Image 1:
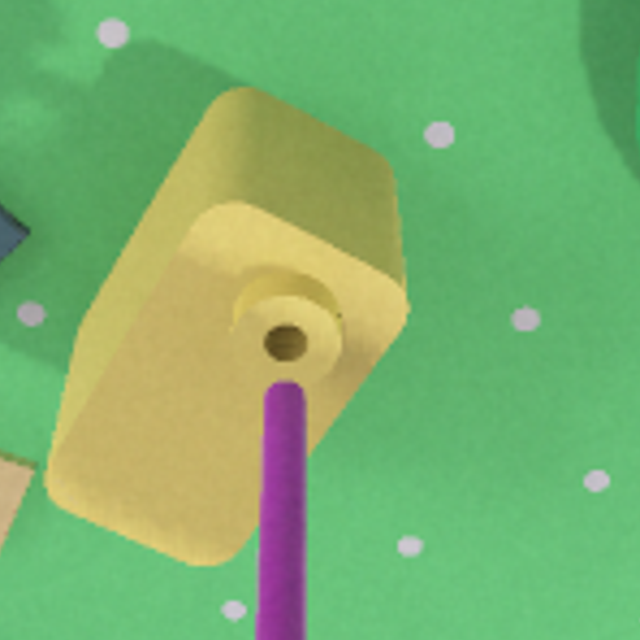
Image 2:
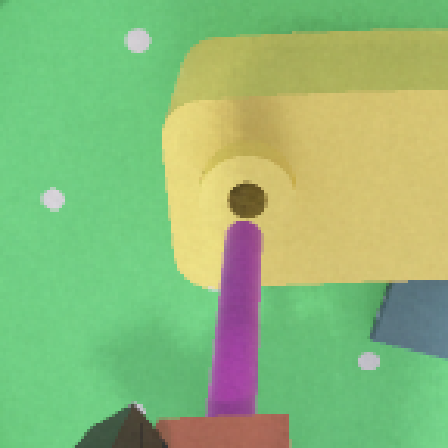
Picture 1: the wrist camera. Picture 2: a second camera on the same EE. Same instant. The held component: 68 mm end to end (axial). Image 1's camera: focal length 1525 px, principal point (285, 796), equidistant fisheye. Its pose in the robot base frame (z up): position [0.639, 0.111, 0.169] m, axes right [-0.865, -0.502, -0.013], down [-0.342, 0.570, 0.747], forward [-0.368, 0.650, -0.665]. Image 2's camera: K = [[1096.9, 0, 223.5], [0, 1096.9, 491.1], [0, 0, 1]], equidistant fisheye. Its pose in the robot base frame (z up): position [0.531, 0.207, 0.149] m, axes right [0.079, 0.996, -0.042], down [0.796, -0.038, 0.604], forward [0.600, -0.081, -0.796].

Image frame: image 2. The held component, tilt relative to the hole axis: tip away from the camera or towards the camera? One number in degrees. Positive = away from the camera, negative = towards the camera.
0
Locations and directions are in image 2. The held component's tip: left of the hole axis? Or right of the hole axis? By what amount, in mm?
left, 0.2 mm
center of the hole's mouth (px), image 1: (286, 343)
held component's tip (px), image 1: (285, 398)
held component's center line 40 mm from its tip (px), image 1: (280, 620)
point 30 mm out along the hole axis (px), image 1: (282, 484)
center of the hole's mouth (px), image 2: (247, 200)
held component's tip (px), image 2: (243, 237)
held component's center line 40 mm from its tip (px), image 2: (232, 397)
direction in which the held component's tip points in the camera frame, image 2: [0.04, -0.60, 0.80]
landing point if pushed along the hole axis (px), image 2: (246, 201)
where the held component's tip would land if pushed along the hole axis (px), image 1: (286, 341)
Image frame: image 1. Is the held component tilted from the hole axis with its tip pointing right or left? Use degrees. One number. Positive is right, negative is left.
0
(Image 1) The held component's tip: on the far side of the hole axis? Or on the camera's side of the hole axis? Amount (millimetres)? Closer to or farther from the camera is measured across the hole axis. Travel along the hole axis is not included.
camera's side, 0.2 mm
